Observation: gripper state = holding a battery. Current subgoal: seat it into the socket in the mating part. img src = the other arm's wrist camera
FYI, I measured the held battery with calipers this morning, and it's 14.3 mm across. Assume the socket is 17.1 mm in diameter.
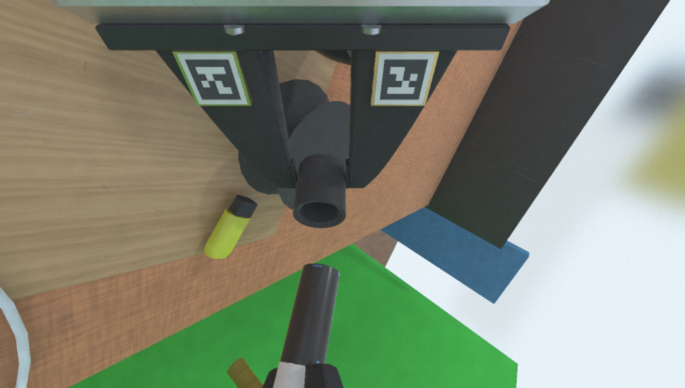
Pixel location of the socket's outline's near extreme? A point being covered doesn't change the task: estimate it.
(320, 204)
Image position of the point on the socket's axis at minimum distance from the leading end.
(316, 269)
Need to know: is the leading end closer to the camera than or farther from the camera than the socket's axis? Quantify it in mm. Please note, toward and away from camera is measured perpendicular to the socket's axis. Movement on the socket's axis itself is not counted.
farther, 1 mm
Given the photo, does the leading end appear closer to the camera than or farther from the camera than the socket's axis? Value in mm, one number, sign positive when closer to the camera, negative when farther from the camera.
-1
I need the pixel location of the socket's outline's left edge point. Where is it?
(299, 214)
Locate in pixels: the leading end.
(321, 269)
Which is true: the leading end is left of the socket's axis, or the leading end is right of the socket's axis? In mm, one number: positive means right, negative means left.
2
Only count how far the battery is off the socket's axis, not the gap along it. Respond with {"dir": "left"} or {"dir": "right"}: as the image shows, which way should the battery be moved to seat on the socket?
{"dir": "left"}
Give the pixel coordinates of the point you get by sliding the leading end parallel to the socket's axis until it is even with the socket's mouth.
(324, 216)
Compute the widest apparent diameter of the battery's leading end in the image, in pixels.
38 px
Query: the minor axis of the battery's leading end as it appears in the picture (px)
12 px
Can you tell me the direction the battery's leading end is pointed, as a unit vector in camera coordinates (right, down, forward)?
[0.15, -0.81, 0.57]
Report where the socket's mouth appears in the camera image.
(319, 215)
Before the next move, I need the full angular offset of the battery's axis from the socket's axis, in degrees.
9°
